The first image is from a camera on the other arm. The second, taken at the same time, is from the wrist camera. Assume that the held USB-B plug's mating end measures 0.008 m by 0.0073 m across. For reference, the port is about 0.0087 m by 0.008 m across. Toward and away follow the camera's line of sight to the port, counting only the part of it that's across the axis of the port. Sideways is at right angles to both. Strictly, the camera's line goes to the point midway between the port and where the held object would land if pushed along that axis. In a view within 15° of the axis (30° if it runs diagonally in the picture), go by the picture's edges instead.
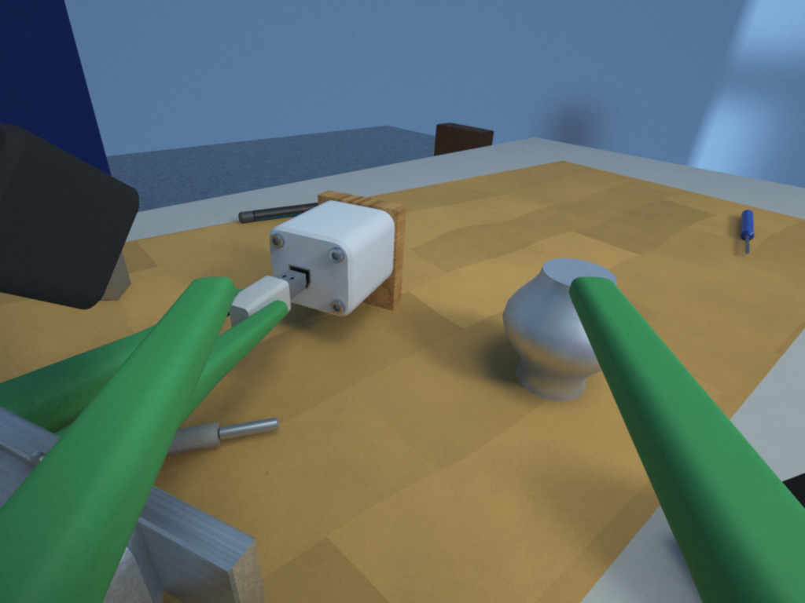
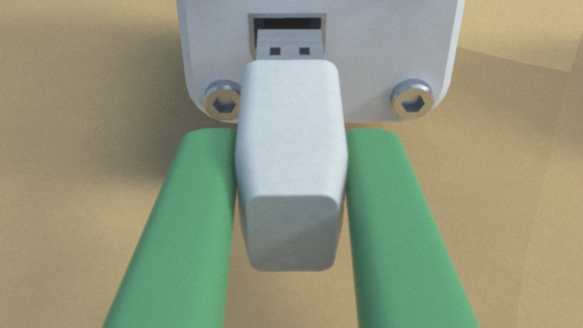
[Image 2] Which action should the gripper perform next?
It's lined up and straight, so push it straight in.
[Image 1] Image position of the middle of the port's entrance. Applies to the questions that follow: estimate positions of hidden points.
[299, 277]
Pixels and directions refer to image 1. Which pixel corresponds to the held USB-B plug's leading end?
[297, 279]
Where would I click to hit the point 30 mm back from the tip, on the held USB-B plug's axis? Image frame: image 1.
[245, 315]
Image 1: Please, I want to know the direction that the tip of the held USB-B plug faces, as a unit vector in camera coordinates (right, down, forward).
[0.40, -0.44, 0.80]
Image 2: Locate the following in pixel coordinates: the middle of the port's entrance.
[287, 45]
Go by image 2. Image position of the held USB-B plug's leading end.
[289, 53]
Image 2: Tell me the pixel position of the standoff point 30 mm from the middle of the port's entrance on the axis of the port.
[288, 200]
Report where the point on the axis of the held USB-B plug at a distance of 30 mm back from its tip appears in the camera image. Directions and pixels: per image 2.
[291, 214]
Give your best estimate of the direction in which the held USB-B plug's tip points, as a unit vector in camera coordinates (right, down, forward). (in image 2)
[-0.01, -0.64, 0.77]
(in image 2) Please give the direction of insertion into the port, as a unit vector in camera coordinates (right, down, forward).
[-0.01, -0.64, 0.77]
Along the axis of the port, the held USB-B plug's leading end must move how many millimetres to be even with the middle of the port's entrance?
2 mm
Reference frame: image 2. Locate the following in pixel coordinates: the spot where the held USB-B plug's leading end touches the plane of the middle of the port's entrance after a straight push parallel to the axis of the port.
[289, 46]
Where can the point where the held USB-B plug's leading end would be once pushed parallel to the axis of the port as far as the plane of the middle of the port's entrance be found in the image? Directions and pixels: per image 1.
[300, 278]
